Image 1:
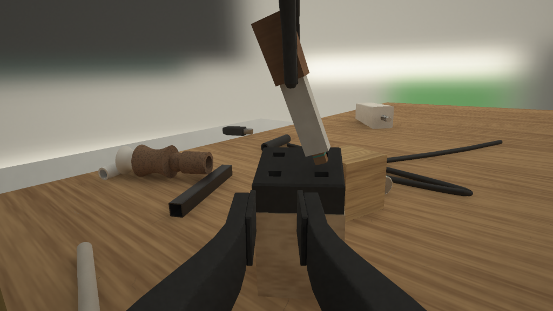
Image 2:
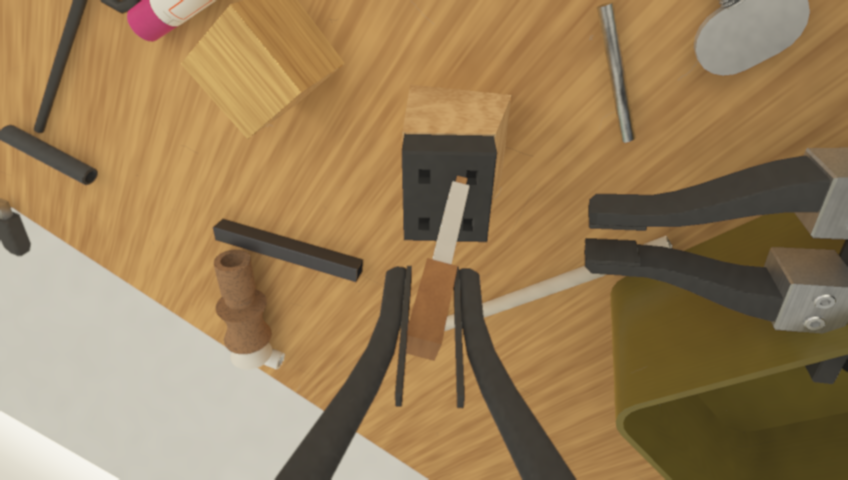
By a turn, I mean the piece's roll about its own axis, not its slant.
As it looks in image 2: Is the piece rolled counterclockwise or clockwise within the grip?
Clockwise

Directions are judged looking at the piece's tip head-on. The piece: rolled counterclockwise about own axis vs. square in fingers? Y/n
Yes

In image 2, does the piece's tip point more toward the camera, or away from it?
Away
